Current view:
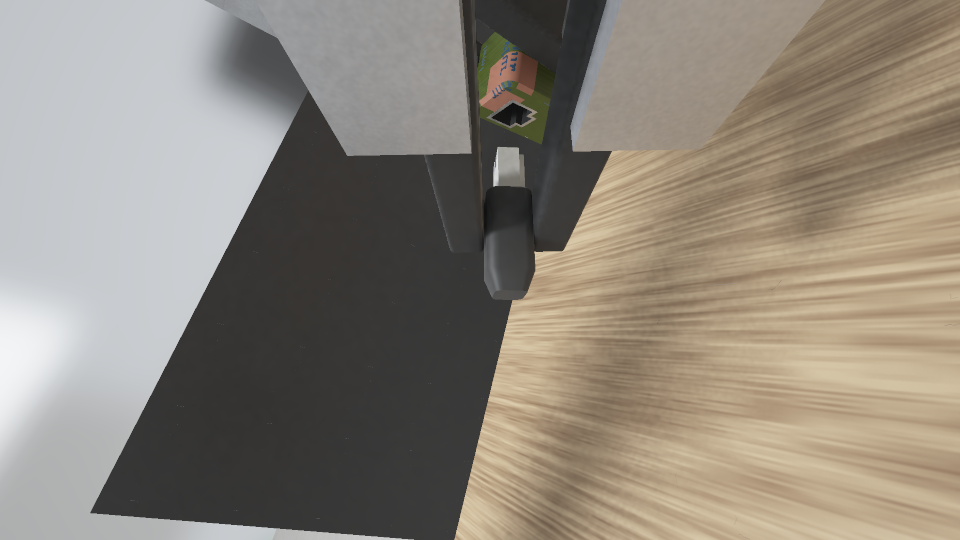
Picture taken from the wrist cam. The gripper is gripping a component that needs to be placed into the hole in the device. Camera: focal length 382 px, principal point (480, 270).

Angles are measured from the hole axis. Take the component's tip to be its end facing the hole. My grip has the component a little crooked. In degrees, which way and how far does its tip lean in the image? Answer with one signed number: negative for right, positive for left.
8.7°
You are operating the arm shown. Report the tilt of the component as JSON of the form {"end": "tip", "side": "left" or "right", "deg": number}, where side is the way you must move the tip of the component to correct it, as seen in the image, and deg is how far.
{"end": "tip", "side": "right", "deg": 8.7}
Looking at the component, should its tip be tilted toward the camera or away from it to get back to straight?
toward
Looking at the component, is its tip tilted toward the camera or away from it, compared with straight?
away
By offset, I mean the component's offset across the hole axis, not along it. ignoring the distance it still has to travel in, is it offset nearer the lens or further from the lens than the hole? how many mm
further from the lens, 7.6 mm
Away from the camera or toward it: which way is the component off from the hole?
away
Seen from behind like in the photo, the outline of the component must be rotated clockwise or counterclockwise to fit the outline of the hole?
clockwise
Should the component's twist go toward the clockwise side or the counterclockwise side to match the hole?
clockwise
